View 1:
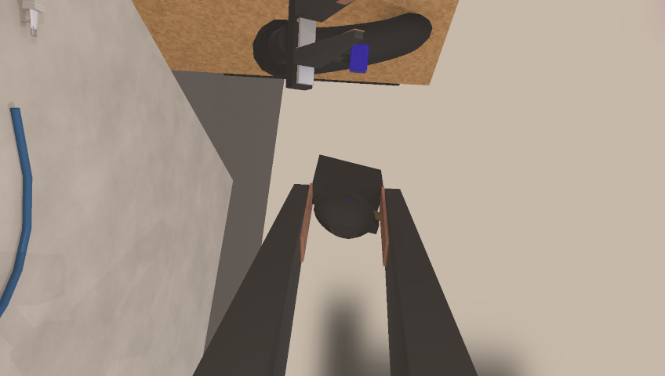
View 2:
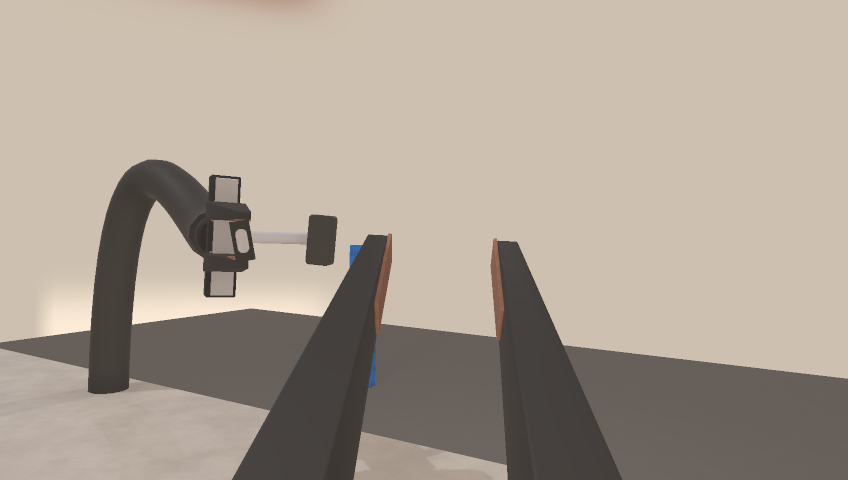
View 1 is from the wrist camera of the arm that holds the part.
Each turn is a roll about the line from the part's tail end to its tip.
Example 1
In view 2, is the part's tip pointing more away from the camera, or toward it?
toward

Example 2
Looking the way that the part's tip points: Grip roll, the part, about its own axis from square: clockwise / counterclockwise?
clockwise
